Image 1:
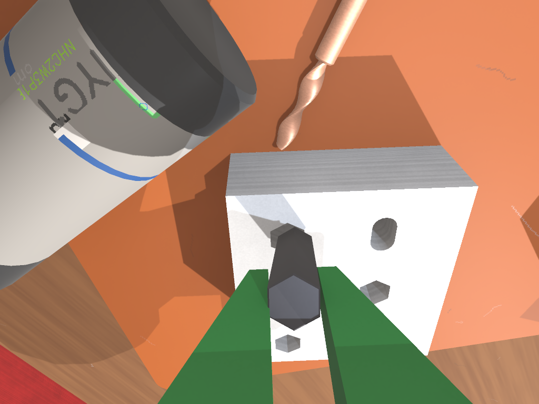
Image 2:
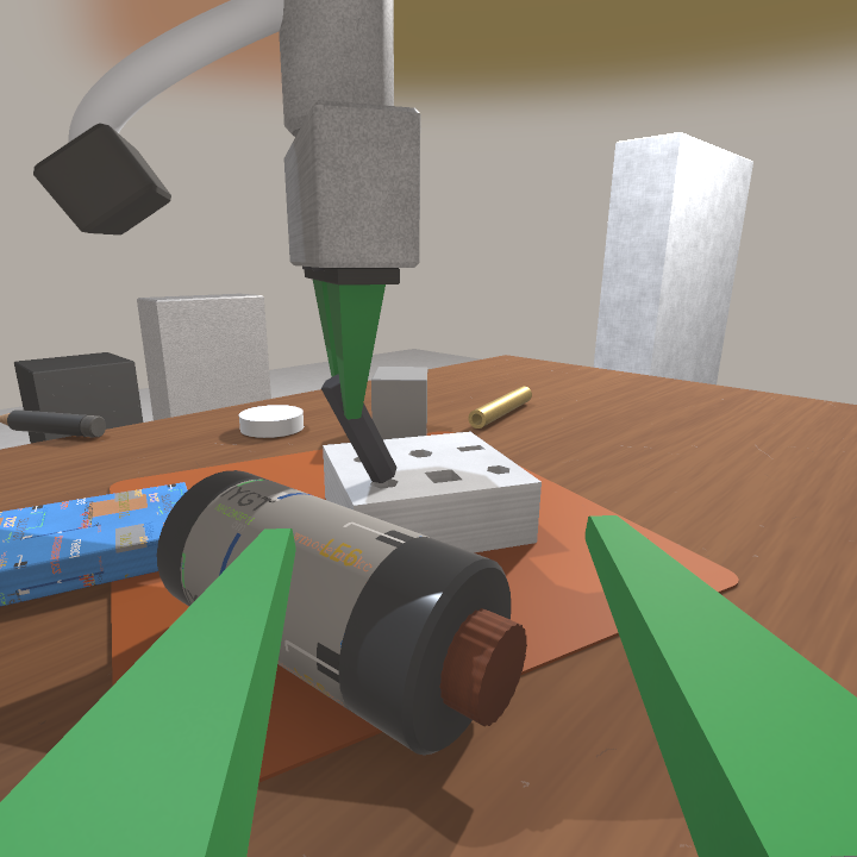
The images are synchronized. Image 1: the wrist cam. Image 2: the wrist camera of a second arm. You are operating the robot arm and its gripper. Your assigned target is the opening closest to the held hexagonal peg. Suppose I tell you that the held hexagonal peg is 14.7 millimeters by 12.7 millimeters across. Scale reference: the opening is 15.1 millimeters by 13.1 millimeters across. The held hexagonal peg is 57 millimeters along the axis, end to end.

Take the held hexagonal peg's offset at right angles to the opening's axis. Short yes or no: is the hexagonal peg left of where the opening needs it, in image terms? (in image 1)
No
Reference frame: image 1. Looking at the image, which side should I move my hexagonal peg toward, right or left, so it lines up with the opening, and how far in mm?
Left, 2.6 mm
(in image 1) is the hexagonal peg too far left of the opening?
no
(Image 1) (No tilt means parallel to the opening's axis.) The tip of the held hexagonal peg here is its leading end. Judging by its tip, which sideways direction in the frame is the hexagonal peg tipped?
Right
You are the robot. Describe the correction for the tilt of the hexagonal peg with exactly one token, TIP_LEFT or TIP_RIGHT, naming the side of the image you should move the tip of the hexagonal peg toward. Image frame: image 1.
TIP_LEFT
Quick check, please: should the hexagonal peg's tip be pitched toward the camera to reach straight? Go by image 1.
Yes
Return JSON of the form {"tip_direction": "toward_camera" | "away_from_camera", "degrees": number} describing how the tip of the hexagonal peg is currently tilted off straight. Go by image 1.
{"tip_direction": "away_from_camera", "degrees": 26}
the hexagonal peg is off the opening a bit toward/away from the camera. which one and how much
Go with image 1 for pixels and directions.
away, 1.3 mm
